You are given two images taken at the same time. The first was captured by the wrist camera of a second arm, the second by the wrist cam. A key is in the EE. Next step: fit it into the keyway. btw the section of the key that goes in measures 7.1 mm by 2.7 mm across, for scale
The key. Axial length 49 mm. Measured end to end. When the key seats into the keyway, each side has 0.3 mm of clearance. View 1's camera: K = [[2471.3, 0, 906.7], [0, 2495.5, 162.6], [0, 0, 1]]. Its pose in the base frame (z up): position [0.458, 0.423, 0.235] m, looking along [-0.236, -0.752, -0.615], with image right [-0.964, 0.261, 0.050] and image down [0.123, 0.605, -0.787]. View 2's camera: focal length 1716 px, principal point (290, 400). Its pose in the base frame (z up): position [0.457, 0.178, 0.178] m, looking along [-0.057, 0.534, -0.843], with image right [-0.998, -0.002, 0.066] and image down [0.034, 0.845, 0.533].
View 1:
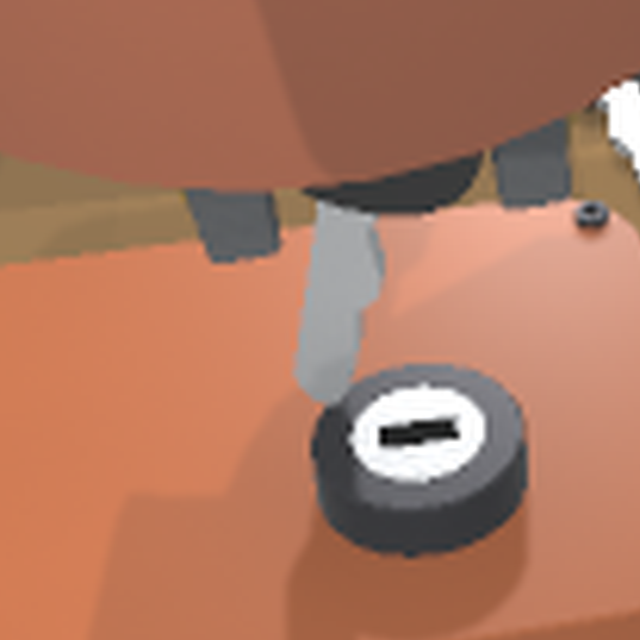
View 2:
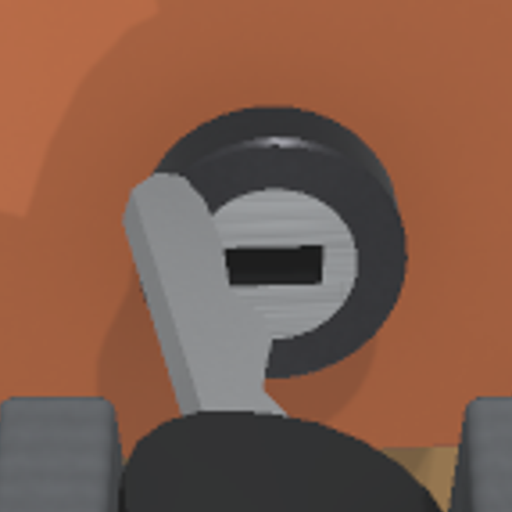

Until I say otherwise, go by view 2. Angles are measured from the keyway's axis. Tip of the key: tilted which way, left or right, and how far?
10.0° to the left
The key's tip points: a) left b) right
a
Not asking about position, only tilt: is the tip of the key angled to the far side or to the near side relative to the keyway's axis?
near side
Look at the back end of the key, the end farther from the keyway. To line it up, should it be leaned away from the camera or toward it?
Toward it
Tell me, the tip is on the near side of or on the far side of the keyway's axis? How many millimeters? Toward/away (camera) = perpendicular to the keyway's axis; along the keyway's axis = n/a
7.4 mm to the near side
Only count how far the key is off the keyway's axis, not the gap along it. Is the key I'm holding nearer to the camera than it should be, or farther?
It's nearer than it should be.
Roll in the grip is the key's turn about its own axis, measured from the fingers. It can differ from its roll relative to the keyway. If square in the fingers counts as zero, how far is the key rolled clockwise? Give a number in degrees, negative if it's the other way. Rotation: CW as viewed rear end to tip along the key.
18.6
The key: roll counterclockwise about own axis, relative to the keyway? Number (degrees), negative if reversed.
-17.2
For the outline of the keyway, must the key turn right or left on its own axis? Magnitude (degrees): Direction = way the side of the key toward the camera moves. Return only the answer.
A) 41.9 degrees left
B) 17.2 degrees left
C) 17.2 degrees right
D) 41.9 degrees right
B
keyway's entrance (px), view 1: (418, 432)
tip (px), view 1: (328, 393)
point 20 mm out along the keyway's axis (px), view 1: (403, 280)
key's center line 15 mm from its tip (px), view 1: (344, 294)
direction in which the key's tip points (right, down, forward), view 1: [-0.26, 0.70, 0.66]
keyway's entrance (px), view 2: (273, 266)
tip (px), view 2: (164, 189)
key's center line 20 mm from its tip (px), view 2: (221, 353)
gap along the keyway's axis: 0.5 mm
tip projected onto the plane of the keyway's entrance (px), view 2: (164, 186)
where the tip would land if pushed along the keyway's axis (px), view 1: (328, 397)
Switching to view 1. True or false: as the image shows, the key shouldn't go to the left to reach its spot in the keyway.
True
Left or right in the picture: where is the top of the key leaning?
Right
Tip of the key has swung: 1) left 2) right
1
